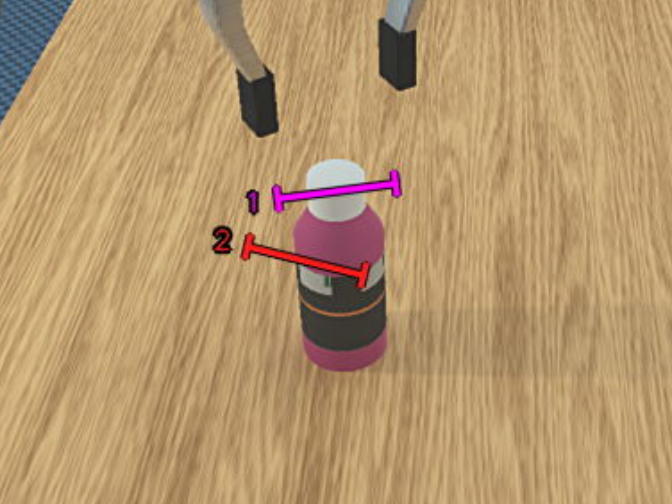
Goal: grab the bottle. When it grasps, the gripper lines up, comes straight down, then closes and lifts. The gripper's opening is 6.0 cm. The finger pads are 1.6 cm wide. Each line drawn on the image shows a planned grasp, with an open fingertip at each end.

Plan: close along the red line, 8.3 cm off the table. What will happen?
The fingers miss it, and close on air.
